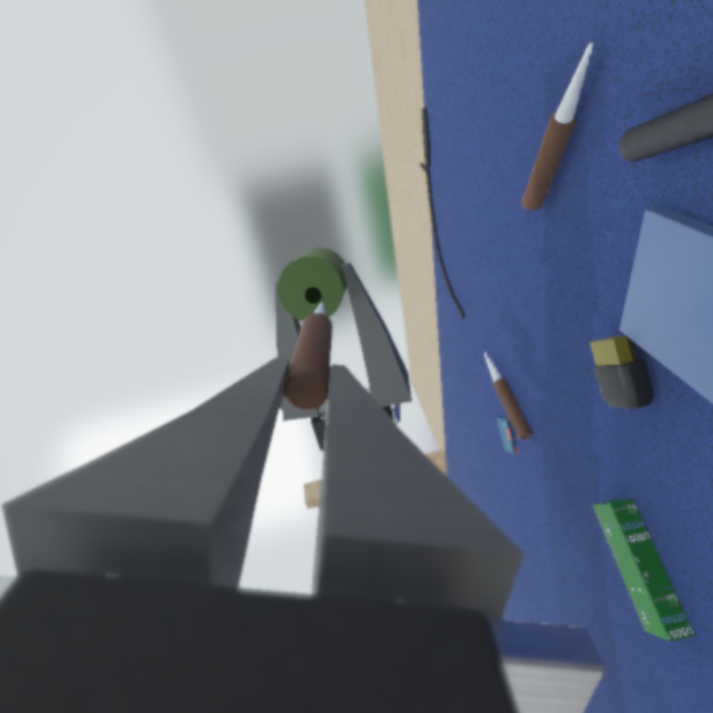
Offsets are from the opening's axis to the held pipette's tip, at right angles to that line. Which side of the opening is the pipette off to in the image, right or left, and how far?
Right, 7.5 mm
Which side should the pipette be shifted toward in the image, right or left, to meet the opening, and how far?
Left, 7.5 mm
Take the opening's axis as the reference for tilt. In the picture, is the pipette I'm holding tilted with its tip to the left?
Yes
